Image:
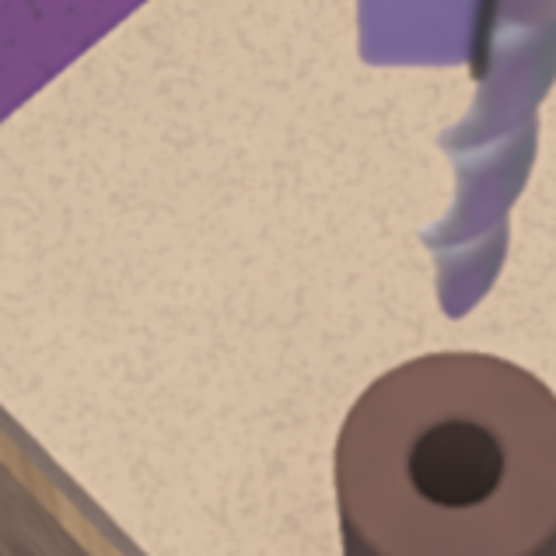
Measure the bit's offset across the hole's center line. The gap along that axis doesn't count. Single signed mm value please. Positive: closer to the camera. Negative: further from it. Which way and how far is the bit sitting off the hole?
-1
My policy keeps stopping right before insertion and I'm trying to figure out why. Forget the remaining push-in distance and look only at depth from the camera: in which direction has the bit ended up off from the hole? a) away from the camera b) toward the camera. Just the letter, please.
a
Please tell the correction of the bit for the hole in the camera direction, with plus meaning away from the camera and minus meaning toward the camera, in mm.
-1 mm
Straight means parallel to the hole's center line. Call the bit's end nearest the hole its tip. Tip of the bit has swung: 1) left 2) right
1
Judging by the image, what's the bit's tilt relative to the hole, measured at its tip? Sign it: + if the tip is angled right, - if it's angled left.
-5°
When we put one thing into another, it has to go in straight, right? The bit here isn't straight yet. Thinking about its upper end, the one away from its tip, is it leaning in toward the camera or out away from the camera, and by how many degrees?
In toward the camera, 8 degrees.
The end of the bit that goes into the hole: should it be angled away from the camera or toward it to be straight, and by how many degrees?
Toward the camera, 8°
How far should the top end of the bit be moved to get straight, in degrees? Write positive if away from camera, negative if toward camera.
+8°
